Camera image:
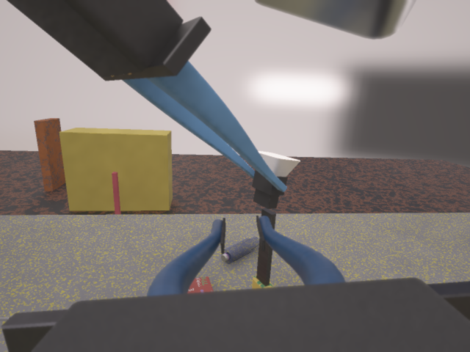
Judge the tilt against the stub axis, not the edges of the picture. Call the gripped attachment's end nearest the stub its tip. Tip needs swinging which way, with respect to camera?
Away from the camera.
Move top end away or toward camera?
toward
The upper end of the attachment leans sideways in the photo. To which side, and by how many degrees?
Right, 7.2°
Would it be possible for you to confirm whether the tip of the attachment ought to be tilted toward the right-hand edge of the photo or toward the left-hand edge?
It ought to be tilted toward the right-hand edge.
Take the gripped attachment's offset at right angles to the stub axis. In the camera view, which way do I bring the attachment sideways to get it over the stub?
To the right
